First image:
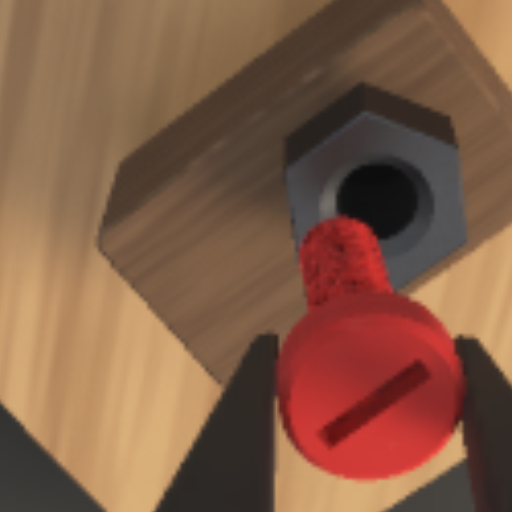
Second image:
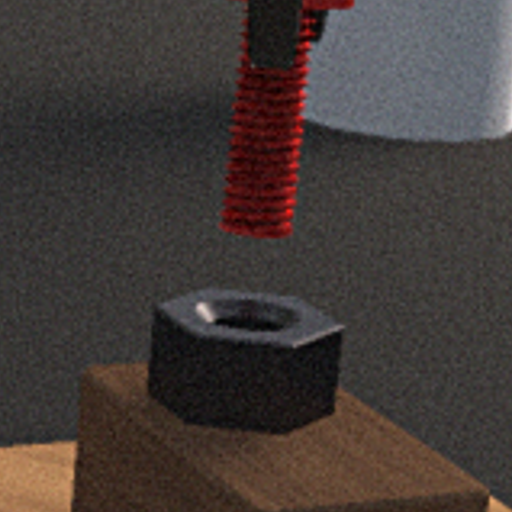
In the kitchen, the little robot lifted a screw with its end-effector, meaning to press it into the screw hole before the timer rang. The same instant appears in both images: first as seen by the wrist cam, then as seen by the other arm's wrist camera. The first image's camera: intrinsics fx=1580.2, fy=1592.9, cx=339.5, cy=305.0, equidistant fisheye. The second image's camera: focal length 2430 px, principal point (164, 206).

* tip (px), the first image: (339, 253)
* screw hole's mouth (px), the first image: (377, 207)
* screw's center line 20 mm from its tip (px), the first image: (355, 326)
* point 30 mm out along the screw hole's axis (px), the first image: (388, 309)
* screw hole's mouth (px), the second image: (248, 314)
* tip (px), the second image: (255, 231)
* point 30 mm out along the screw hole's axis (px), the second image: (269, 99)
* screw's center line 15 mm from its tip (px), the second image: (267, 119)
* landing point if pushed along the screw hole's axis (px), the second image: (245, 325)
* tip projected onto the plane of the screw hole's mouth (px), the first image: (336, 212)
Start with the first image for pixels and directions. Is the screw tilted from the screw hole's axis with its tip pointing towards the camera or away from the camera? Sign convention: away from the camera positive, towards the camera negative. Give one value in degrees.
0
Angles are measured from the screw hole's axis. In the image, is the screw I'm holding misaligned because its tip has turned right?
No
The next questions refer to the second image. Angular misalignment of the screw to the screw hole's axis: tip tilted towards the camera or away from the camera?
towards
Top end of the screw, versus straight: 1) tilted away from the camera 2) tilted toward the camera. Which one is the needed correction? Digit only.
2
